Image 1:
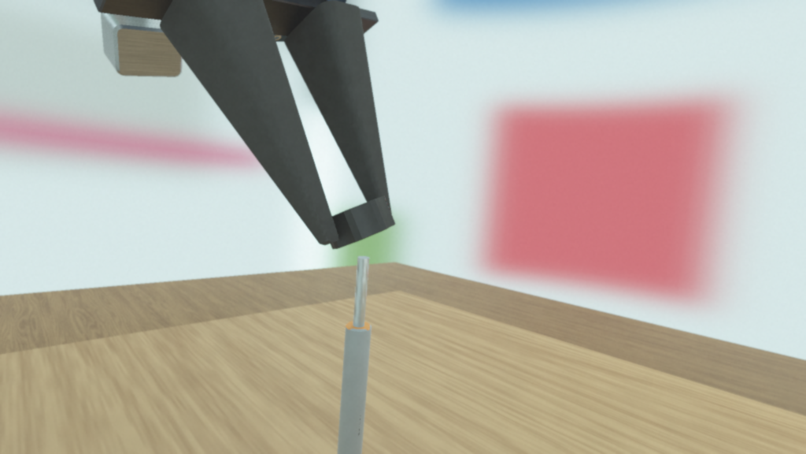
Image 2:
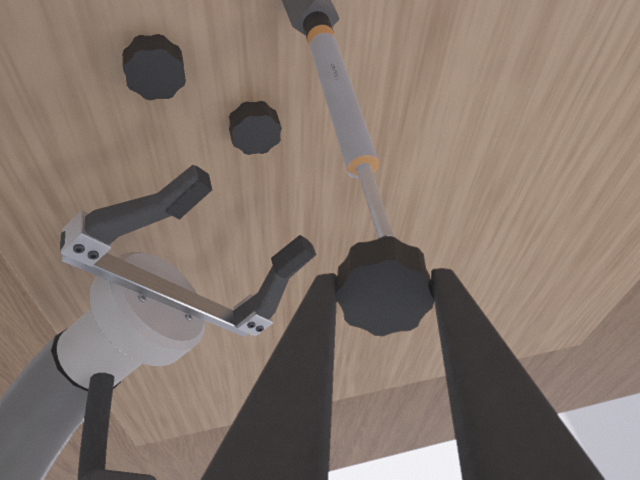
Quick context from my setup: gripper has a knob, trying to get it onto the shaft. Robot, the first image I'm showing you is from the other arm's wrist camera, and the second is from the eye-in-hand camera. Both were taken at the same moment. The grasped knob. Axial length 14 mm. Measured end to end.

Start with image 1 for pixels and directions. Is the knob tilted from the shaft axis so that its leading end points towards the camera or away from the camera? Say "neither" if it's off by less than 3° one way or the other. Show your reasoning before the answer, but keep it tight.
If it were straight, the knob would be seen about 80° from end-on
It's seen about 87° from end-on
Its rear end leans 87 - 80 = 7° away from the camera, so its leading end points towards the camera
So: Towards

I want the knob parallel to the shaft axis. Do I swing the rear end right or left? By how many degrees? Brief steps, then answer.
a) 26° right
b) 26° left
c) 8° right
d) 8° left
Leading end at [364, 236]
10 mm back along its center line: [355, 216]
If it were straight, that would be at [365, 214]
The difference has a component of 9.9 px left
At about 2.24 px/mm, that's 9.9 / 2.24 = 4.4 mm
Its rear end leans asin(4.4 / 10) = 26° that way, so its leading end points right
So: a

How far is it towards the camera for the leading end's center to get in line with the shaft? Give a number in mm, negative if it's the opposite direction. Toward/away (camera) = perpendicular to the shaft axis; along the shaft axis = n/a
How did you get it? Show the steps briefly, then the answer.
Image 1: leading end at [364, 236], shaft at [363, 257]
Image 2: leading end at [383, 273], shaft at [386, 240]
Let g be the gap along the axis, d the offset away from image 1's camera, and s the offset to the right in image 1
s ≈ -0.3 mm
In image 1 it looks 9.2 mm out along the axis: 0.97 g + 0.23 d = 9.2
In image 2 it looks -4.6 mm across the axis (right is positive): 0.86 d + 0.51 s = -4.6
Solving: g = 10.7 mm, d = -5.2 mm
So: -5.2

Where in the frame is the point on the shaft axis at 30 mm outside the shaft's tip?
[368, 193]

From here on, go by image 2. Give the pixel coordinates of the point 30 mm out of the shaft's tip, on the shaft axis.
[412, 318]

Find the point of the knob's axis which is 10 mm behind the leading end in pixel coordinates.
[384, 292]

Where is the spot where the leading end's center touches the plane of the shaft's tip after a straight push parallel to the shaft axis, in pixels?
[375, 247]

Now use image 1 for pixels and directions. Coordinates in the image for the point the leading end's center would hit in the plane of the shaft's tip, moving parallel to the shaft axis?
[362, 259]

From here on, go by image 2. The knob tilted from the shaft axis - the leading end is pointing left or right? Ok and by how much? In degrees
8° right

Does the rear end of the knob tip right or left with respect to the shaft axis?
Left

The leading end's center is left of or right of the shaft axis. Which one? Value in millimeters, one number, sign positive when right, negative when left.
-4.6

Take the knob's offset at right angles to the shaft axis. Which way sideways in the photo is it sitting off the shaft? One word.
left
